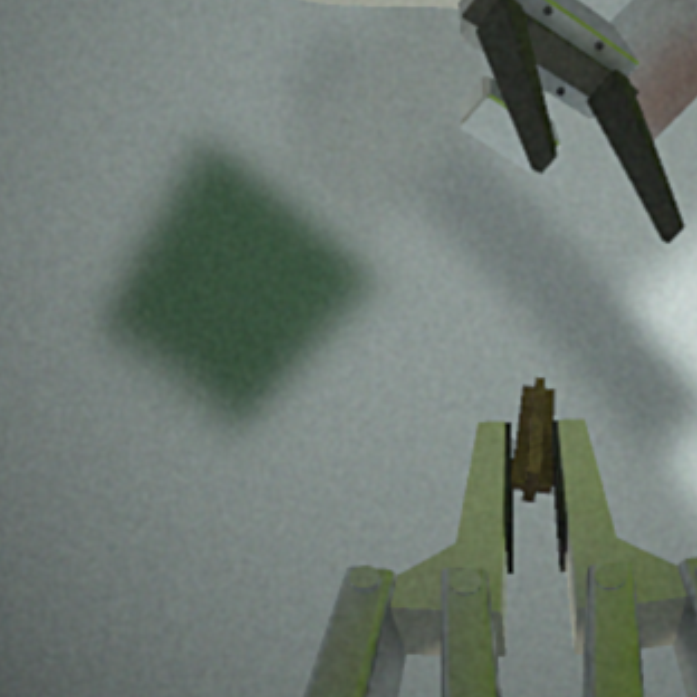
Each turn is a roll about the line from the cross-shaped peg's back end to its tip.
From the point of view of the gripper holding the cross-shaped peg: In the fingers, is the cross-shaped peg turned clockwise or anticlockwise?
clockwise
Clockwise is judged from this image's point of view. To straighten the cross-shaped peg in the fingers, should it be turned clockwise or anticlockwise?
anticlockwise
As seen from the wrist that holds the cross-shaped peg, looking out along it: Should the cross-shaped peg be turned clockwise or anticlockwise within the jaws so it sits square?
anticlockwise
